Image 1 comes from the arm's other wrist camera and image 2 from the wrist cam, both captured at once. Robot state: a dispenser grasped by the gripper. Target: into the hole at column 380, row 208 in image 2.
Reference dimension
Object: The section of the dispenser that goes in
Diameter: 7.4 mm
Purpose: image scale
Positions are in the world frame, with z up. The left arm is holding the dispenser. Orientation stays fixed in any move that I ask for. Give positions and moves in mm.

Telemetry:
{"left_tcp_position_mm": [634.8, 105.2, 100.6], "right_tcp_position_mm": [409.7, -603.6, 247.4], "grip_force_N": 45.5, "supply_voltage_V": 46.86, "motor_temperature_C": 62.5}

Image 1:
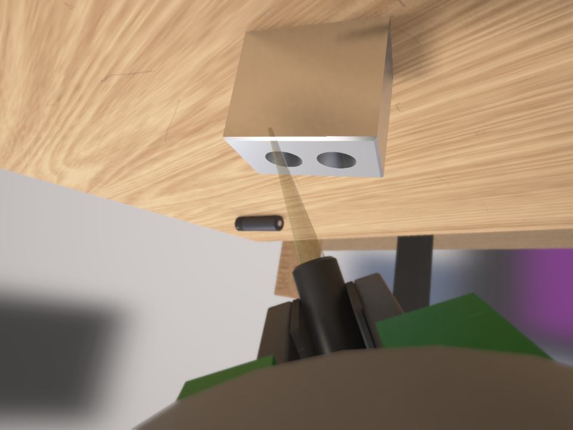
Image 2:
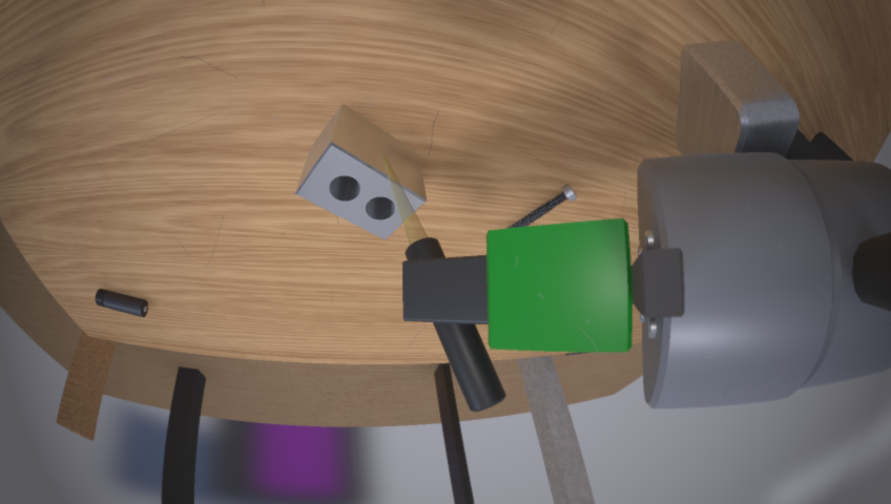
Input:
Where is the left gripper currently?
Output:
[634.8, 105.2, 100.6]
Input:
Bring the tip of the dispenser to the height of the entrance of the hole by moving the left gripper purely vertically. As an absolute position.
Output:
[634.8, 105.2, 100.1]
